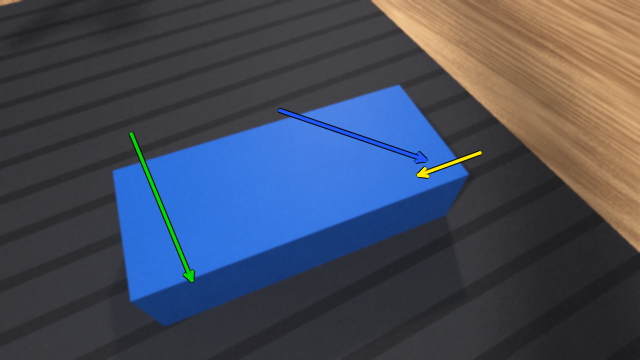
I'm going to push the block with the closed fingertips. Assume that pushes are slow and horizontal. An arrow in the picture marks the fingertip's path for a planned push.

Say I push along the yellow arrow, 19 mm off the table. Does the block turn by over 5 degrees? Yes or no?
No
